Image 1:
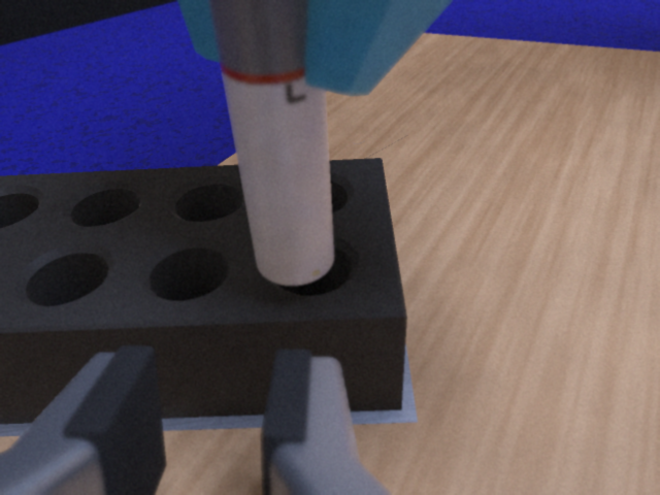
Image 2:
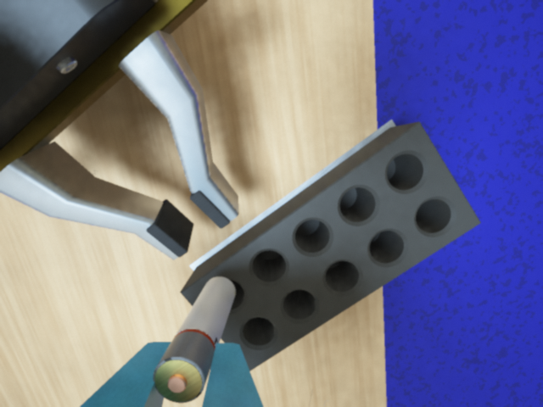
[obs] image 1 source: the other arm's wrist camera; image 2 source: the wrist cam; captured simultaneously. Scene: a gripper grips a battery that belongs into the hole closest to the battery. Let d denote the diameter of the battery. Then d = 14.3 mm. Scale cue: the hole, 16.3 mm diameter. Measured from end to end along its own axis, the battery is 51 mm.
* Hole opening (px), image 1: (311, 262)
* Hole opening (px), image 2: (227, 296)

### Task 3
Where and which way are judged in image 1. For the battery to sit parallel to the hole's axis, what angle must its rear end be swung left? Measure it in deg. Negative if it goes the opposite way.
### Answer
0
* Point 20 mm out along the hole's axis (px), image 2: (219, 322)

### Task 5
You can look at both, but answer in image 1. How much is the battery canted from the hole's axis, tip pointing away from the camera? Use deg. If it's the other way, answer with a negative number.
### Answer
3

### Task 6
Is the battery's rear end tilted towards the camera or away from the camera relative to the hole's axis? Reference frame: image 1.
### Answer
Towards
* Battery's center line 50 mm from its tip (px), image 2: (178, 381)

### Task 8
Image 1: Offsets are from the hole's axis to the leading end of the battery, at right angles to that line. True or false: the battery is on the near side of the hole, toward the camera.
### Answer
True

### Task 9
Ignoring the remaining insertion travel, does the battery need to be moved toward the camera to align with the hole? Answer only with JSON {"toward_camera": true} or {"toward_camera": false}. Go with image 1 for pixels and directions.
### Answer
{"toward_camera": false}
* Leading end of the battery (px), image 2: (220, 291)
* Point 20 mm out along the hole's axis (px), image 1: (303, 178)
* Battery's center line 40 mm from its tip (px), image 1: (270, 45)
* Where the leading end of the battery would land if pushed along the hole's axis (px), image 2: (222, 283)
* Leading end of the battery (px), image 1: (295, 259)
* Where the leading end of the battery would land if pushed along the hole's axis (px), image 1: (298, 285)

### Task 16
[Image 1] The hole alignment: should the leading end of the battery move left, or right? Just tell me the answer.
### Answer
Right

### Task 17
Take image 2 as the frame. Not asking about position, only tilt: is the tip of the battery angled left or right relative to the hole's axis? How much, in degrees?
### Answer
Right, 2°

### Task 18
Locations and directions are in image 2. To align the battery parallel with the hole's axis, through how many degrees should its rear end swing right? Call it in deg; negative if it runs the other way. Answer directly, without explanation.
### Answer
2

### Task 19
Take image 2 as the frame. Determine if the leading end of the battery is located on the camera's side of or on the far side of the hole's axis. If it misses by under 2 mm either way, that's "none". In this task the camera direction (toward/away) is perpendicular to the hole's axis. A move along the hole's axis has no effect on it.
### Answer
Camera's side
